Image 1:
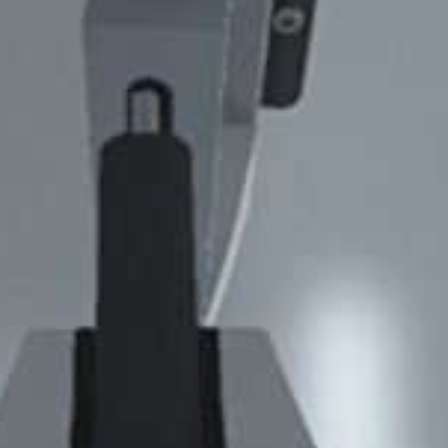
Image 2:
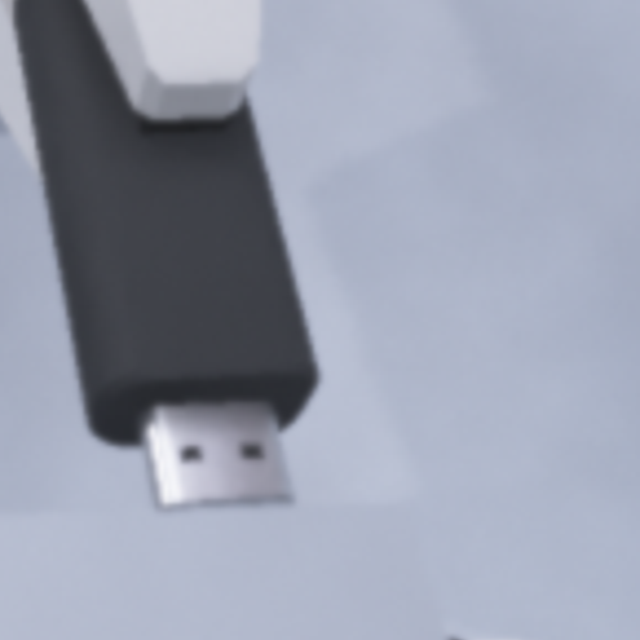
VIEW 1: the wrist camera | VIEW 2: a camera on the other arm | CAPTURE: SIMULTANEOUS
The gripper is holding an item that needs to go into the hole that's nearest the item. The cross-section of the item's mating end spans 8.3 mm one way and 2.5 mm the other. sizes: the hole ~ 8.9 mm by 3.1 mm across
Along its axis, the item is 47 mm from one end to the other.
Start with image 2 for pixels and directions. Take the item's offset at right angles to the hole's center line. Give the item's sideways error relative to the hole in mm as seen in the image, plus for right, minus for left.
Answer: +3.9 mm

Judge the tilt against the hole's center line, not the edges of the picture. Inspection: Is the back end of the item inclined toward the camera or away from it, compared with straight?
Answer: The back end is inclined 6.4° toward the camera.

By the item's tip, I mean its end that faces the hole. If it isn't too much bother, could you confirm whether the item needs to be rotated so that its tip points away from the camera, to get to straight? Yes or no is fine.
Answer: No

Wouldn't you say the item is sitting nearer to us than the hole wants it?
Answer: No

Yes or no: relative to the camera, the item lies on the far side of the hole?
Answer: Yes

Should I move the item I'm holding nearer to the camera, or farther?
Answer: I should move it nearer.
